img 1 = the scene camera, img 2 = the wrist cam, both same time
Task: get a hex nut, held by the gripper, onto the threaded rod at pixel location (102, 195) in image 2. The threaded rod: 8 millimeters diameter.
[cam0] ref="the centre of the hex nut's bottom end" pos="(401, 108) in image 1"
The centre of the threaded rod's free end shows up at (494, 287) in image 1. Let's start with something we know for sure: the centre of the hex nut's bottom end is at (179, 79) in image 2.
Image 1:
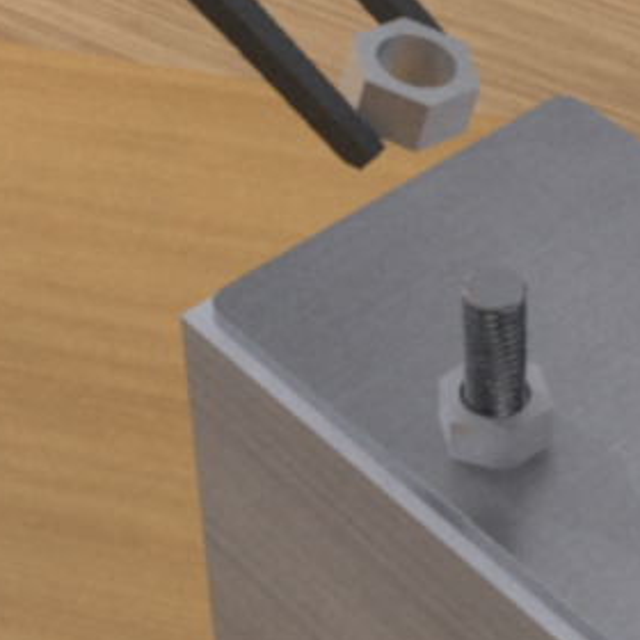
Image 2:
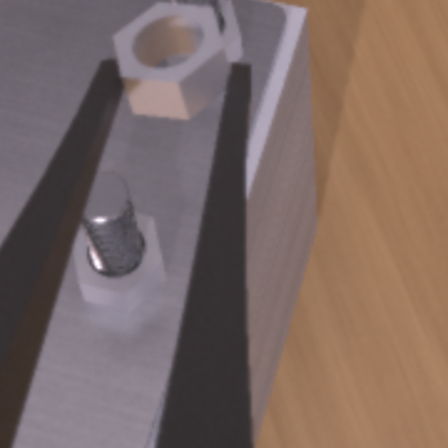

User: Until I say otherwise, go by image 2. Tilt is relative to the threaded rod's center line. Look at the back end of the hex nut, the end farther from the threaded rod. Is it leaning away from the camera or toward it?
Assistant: Away

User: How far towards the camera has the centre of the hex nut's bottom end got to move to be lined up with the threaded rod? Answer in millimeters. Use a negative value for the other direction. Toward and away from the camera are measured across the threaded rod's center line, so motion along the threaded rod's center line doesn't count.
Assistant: -6.2

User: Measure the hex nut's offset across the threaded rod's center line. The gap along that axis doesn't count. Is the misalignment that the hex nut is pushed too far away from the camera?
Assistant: No

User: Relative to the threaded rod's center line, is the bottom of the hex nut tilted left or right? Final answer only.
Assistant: right

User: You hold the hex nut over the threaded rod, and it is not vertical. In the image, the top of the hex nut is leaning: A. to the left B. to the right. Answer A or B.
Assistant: A
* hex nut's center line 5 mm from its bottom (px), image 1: (412, 73)
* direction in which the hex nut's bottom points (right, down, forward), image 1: [-0.21, 0.77, 0.61]
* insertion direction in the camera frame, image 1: [0.05, 0.79, 0.61]
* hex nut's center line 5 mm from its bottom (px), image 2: (171, 51)
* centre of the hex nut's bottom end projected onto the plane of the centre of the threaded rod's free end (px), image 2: (201, 210)
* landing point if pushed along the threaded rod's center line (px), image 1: (409, 349)
